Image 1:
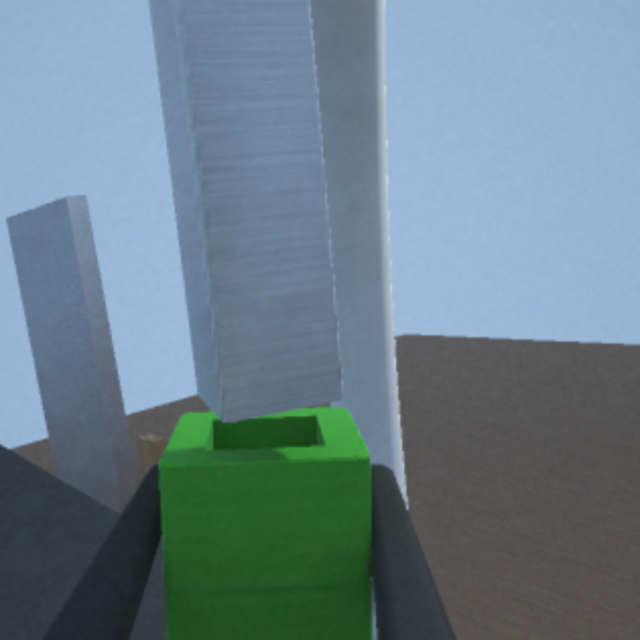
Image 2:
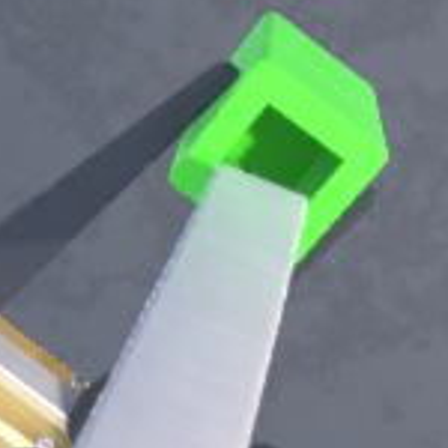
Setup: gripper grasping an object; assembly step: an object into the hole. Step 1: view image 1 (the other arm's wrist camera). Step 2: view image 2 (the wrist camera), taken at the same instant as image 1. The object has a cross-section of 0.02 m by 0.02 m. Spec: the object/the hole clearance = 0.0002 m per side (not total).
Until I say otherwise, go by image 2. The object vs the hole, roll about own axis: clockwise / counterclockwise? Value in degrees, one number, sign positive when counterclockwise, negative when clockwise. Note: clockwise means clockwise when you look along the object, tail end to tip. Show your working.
Across its tip, its midline runs from (201, 203) to (292, 240)
Matched to the hole, that would run from (208, 192) to (285, 251)
So it's rolled about 17° counterclockwise
So: 17
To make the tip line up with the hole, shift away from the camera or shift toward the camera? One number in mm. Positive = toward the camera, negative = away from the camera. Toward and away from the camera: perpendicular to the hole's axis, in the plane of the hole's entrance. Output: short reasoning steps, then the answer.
Image 2: tip at (246, 222), hole at (276, 168)
Image 1: tip at (267, 395), hole at (265, 431)
Let g be the gap along the axis, d the offset away from image 2's camera, and s the offset to the right in image 2
s ≈ -4.9 mm
In image 2 it looks 11.4 mm out along the axis: 0.34 g + 0.94 d + 0.03 s = 11.4
In image 1 it looks 5.9 mm out along the axis: 0.96 g - 0.23 d + 0.14 s = 5.9
Solving: g = 9.0 mm, d = 9.0 mm
So: 9.0
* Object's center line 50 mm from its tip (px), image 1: (234, 81)
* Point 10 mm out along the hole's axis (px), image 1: (263, 377)
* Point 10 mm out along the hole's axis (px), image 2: (275, 185)
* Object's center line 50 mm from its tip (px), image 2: (202, 340)
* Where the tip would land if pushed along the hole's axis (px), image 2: (249, 205)
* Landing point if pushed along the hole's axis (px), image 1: (269, 448)
